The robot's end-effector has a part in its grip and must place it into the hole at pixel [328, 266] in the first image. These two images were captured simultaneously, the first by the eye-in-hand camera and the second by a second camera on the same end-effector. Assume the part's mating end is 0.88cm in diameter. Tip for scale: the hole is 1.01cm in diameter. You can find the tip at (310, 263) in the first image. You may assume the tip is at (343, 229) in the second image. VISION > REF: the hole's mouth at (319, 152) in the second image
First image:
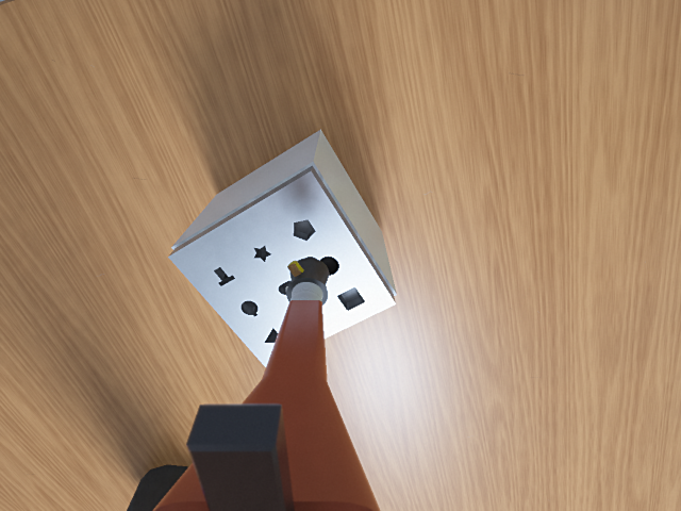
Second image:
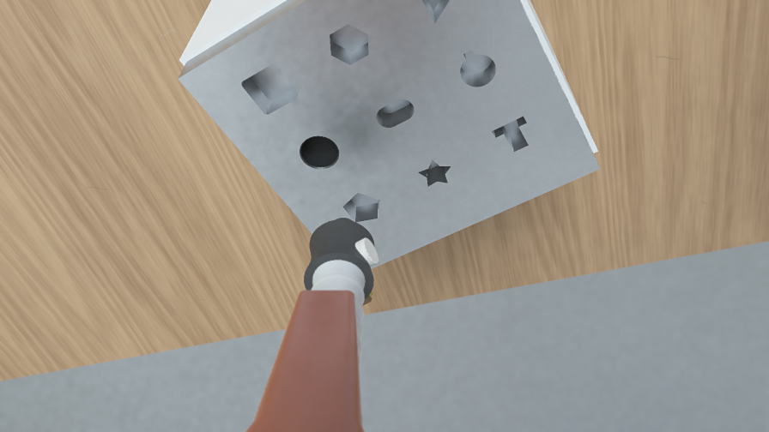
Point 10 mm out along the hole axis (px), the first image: (327, 276)
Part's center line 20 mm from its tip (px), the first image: (307, 292)
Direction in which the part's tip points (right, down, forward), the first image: [0.00, -0.54, 0.84]
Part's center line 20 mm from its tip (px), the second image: (339, 277)
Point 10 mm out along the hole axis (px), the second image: (316, 174)
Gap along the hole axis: 19.1 mm
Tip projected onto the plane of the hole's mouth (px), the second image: (346, 186)
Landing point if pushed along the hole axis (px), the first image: (313, 245)

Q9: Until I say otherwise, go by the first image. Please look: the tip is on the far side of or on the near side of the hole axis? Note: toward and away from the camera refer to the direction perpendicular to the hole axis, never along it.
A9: Near side

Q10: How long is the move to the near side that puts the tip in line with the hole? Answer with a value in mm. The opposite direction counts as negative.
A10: -10.6

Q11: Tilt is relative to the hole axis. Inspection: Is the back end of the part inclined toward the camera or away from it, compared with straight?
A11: The back end is inclined 6° away from the camera.

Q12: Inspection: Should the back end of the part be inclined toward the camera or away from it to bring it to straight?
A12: The back end should be inclined 6° toward the camera.
